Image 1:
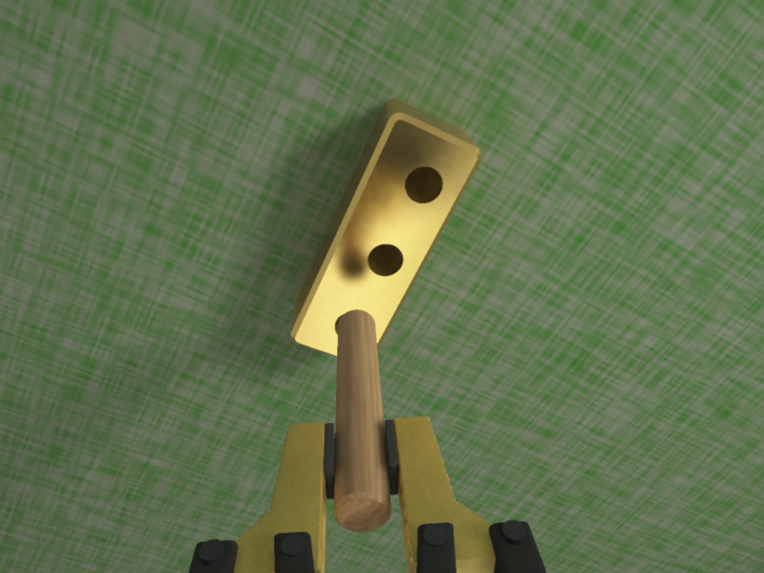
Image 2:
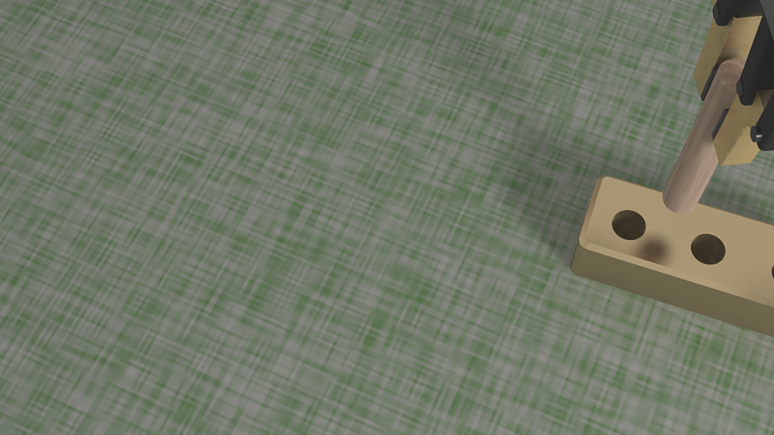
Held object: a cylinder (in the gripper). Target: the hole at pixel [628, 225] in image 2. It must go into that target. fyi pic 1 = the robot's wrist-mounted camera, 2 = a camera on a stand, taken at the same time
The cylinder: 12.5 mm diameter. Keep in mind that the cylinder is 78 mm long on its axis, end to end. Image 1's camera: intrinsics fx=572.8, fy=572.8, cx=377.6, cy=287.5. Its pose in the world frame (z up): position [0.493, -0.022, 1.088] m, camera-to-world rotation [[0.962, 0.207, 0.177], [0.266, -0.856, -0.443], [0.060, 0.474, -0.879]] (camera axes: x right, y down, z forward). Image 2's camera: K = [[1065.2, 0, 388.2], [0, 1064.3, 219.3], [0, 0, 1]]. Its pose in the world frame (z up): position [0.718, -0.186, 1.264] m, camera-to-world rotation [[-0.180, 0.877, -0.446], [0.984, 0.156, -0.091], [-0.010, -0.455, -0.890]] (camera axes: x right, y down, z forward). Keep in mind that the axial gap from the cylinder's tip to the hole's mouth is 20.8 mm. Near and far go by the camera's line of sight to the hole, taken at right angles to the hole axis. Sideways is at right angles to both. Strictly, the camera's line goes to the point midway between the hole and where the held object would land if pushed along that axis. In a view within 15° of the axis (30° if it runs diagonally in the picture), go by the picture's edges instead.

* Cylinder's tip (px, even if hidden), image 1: (356, 324)
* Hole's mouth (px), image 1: (351, 326)
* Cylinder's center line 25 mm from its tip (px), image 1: (358, 369)
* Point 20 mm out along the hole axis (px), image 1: (352, 357)
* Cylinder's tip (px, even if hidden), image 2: (679, 199)
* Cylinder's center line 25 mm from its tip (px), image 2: (696, 164)
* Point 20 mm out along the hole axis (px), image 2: (639, 200)
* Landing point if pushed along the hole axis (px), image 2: (666, 225)
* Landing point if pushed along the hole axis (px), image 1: (355, 294)

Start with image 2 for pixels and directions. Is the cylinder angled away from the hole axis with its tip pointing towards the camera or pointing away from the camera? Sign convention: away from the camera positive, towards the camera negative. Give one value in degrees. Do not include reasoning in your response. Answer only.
0

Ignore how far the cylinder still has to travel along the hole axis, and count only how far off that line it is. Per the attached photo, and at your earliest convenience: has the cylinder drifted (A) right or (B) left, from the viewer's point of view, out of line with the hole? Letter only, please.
A
